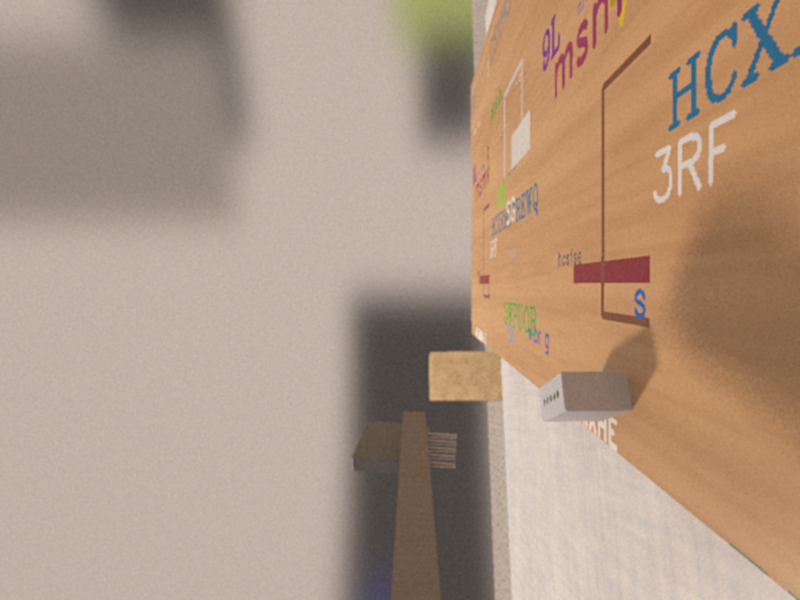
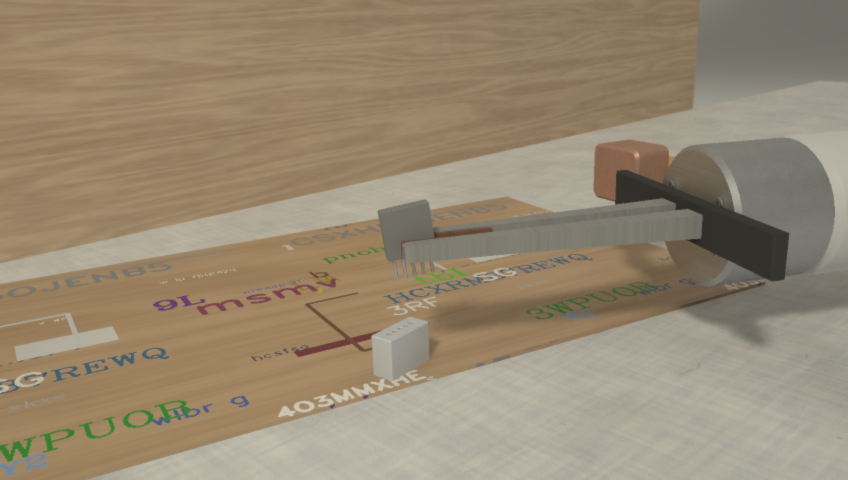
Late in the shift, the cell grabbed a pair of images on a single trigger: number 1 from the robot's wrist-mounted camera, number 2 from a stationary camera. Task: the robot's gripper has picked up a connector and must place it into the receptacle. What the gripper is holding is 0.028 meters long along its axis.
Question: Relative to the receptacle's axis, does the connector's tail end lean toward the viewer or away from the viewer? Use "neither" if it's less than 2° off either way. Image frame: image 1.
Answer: away
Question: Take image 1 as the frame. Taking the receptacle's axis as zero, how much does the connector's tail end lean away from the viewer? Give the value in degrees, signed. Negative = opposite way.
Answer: 7.2
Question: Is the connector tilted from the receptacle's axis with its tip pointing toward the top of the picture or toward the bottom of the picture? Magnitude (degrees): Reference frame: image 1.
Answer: 3.0° down
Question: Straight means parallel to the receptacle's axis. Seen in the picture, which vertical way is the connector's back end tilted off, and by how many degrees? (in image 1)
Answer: Up, 3.0°
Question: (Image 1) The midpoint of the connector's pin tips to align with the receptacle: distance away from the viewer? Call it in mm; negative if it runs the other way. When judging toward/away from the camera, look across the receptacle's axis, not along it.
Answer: -4.4
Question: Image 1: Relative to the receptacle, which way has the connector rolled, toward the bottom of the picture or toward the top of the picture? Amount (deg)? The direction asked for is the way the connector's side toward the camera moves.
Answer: 37.3° down
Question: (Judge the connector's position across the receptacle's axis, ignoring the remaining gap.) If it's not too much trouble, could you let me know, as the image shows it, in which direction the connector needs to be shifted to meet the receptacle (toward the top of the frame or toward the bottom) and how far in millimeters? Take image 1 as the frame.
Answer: Toward the top of the frame, 14.1 mm
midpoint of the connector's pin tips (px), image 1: [456, 450]
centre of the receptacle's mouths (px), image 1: [550, 398]
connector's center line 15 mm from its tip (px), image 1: [403, 447]
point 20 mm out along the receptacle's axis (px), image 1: [479, 398]
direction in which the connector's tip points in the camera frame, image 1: [0.99, 0.01, -0.15]
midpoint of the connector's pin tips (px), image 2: [415, 275]
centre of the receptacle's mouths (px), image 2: [400, 328]
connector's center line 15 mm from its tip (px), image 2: [408, 238]
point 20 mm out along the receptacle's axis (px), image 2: [398, 281]
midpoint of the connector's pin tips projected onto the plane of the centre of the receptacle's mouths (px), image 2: [417, 341]
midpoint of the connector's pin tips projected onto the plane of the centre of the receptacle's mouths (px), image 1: [550, 450]
